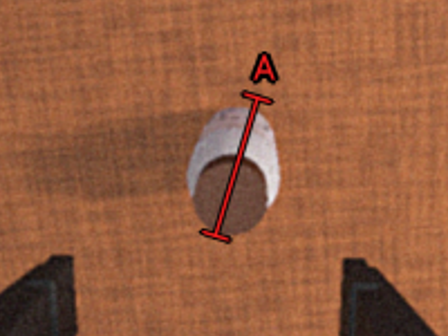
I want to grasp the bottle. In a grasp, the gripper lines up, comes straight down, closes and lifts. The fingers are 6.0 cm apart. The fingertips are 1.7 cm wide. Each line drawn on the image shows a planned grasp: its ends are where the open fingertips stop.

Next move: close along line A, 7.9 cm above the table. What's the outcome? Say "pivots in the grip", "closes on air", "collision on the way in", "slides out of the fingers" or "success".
success
